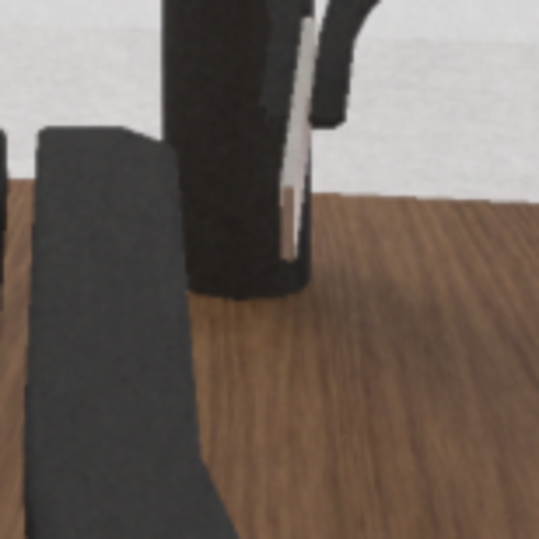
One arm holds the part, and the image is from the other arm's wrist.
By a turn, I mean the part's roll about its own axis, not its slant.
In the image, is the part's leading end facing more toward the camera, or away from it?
Toward
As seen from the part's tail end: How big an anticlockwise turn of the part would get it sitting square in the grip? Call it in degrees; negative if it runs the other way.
-5
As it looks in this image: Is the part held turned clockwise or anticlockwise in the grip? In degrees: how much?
5 degrees clockwise
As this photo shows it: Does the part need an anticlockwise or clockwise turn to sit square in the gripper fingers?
Anticlockwise
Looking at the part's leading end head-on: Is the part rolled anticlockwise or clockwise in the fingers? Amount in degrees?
5 degrees clockwise
